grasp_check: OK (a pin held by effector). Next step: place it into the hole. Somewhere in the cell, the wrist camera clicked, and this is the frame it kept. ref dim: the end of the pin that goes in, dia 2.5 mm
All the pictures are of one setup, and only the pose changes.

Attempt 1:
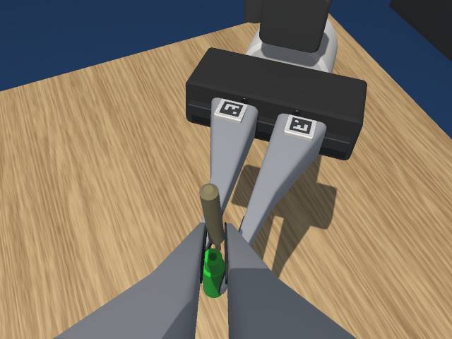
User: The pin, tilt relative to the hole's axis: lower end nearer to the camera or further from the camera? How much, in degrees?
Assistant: 0°
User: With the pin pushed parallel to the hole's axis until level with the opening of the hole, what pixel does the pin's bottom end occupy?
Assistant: [218, 253]

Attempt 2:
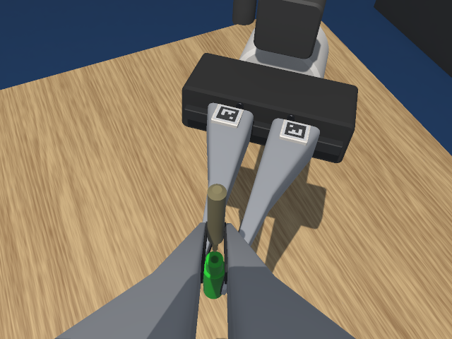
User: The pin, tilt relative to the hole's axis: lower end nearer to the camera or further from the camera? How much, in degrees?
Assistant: 0°
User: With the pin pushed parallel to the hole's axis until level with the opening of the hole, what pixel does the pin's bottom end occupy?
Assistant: [214, 259]

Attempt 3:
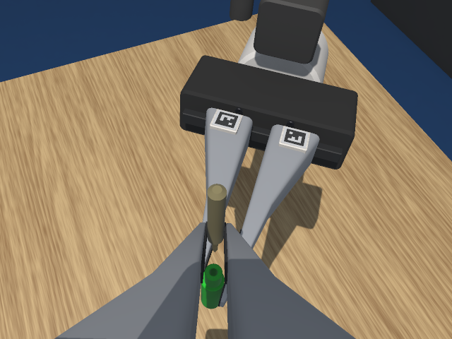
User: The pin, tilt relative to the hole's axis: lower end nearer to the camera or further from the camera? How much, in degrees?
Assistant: Nearer, 1°
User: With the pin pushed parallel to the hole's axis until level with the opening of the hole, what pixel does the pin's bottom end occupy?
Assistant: [214, 259]

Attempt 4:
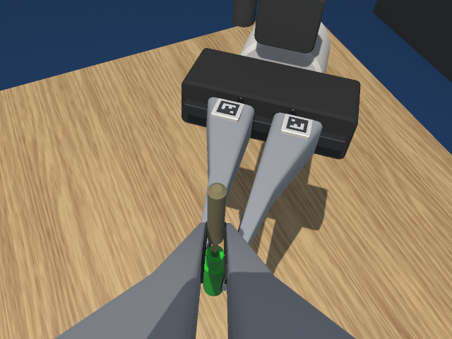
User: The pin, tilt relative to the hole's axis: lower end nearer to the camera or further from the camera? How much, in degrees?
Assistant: 0°
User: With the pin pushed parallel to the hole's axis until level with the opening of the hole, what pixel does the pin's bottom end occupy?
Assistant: [214, 253]

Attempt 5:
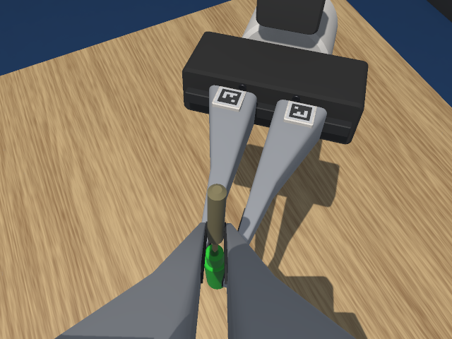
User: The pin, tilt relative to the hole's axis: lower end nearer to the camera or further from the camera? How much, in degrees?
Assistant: Nearer, 3°
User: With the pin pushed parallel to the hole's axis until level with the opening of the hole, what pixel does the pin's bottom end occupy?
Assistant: [214, 252]
